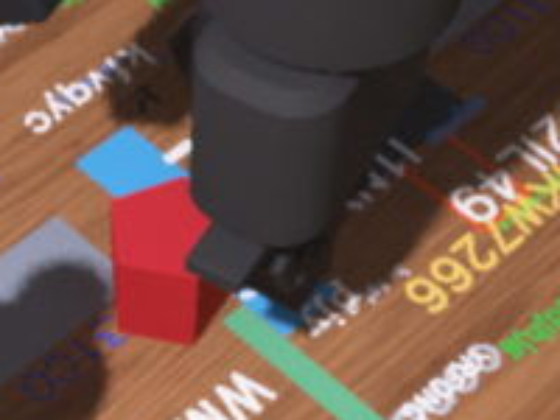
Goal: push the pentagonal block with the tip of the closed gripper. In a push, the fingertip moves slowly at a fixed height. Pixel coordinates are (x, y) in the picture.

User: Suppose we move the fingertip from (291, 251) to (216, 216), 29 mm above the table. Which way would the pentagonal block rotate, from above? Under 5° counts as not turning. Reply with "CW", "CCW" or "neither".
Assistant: CCW
